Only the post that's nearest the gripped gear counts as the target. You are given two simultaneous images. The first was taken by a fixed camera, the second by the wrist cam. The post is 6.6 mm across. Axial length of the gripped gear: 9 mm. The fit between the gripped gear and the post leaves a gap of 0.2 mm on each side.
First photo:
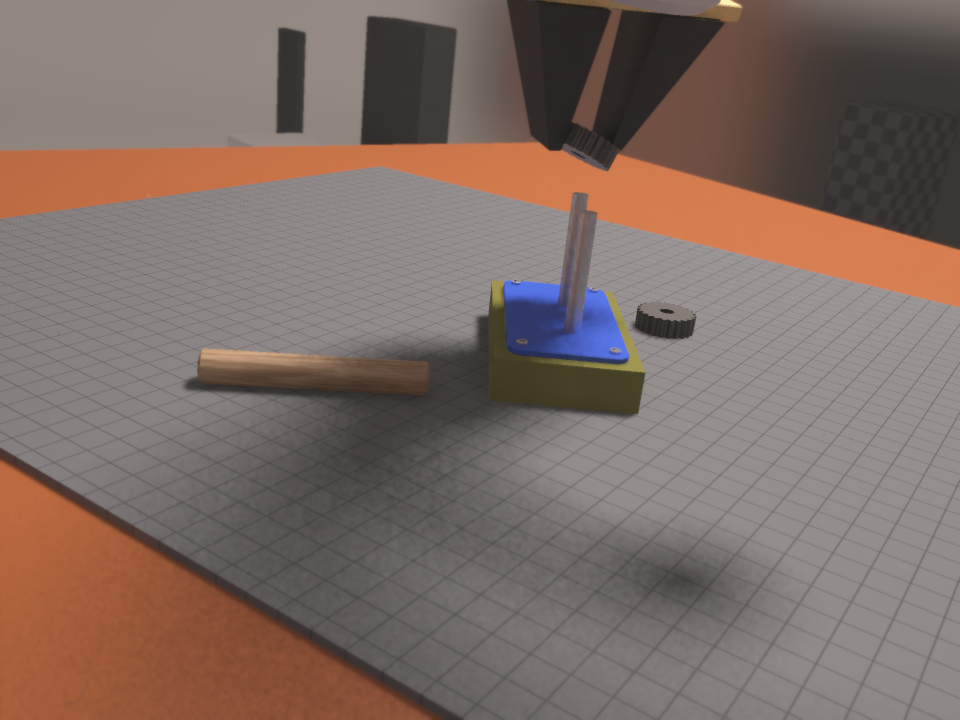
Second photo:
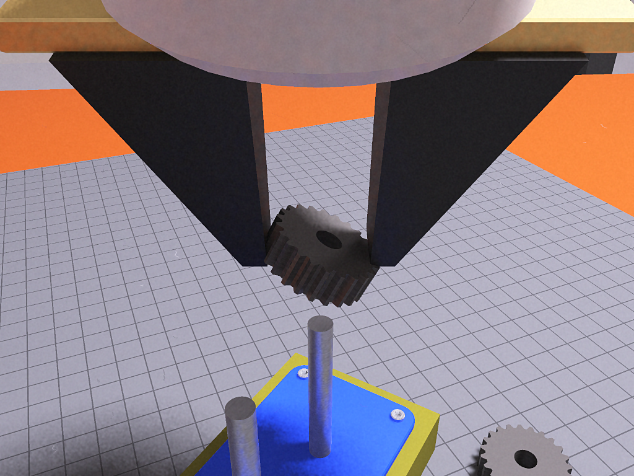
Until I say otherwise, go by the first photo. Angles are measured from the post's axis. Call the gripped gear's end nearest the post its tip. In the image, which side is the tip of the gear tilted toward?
Left
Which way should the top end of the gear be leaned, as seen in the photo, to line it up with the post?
Left
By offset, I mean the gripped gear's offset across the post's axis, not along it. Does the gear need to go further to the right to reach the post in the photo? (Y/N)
Y
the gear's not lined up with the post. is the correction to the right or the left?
to the right
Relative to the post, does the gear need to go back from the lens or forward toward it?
Forward toward the lens, 1.1 mm.
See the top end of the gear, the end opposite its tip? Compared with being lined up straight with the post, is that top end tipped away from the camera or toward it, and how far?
Away from the camera, 16 degrees.
